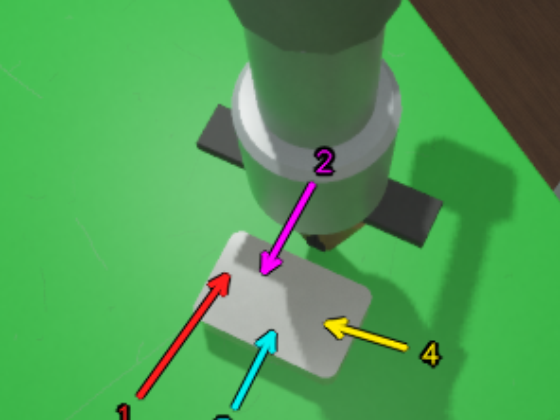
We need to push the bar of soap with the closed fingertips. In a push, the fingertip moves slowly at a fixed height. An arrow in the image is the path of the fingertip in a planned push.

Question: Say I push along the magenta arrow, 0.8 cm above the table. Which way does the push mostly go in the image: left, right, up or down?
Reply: down

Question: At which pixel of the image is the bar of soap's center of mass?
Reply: [283, 309]

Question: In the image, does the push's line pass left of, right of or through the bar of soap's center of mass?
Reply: Left of it

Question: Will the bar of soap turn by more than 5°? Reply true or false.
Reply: true
